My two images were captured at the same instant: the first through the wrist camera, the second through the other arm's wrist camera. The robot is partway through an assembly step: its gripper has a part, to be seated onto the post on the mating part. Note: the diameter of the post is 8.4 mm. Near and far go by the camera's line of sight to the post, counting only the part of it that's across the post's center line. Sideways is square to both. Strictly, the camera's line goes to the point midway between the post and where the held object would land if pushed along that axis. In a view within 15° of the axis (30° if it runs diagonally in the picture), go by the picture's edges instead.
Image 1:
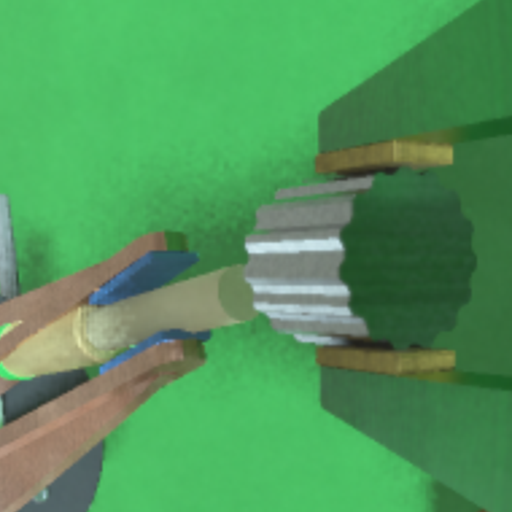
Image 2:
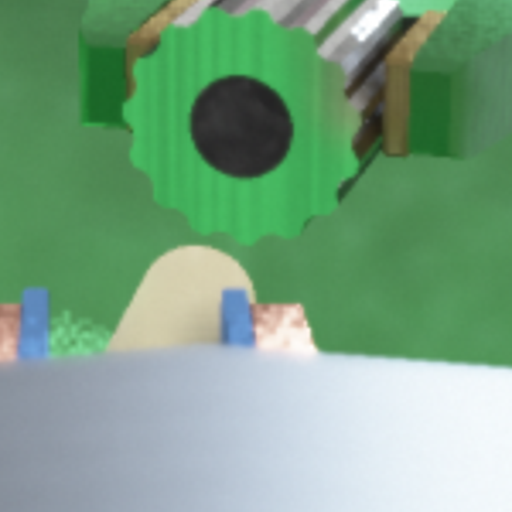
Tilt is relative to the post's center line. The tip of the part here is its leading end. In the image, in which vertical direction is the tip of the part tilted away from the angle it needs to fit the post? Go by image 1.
Up
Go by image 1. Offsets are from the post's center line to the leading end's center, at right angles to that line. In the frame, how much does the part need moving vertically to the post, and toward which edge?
2 mm, toward the bottom edge
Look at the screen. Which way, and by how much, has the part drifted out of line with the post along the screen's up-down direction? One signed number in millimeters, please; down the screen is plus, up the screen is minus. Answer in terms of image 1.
-2 mm
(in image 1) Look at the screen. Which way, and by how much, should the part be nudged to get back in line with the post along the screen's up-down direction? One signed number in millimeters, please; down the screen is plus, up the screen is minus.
+2 mm
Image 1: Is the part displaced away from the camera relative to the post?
No
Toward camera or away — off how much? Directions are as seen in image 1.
6 mm toward the camera.
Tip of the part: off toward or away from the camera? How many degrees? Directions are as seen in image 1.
Away, 5.3°
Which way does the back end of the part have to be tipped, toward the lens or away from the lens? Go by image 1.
Away from the lens
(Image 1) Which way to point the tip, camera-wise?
Toward the camera.
